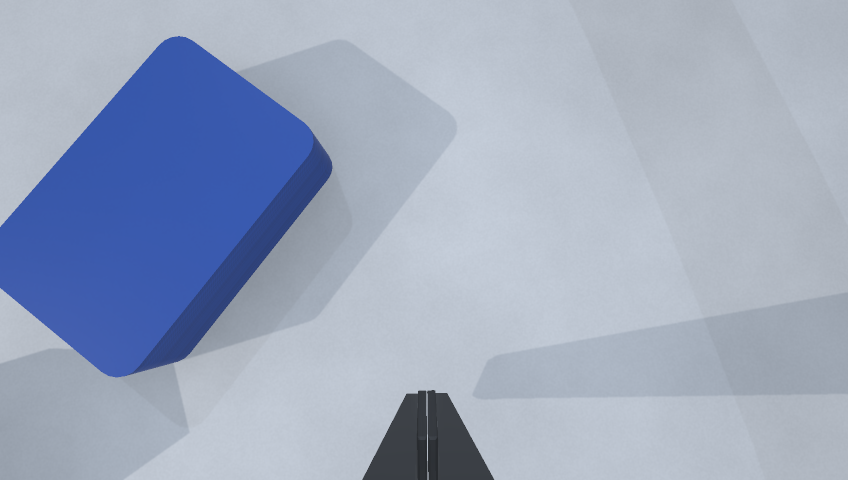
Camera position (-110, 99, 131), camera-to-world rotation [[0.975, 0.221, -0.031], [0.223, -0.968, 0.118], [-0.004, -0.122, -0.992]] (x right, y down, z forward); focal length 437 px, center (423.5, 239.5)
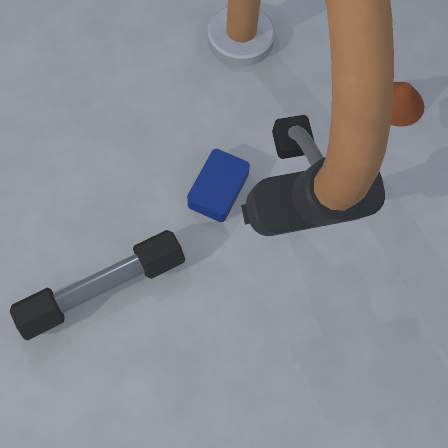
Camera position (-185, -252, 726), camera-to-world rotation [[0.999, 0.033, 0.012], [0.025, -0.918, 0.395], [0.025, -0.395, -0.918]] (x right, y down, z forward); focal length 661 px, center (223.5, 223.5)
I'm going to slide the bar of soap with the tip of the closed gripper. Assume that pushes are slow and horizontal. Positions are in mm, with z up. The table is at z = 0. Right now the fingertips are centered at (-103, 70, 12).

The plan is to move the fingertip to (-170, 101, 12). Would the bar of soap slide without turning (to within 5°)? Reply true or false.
true
